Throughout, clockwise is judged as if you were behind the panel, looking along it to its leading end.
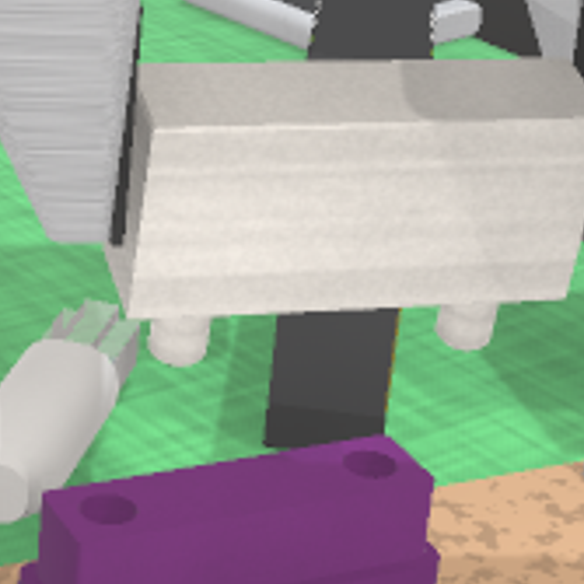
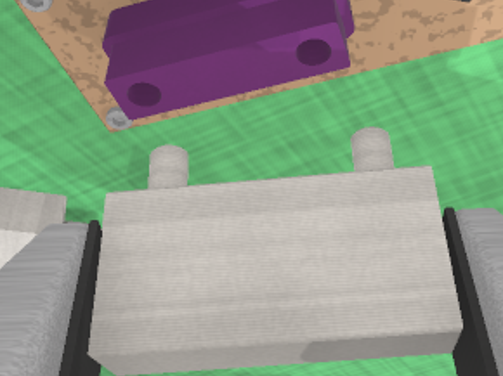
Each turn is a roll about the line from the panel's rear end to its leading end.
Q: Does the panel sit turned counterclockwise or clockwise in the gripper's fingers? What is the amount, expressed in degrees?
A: Counterclockwise, 5 degrees
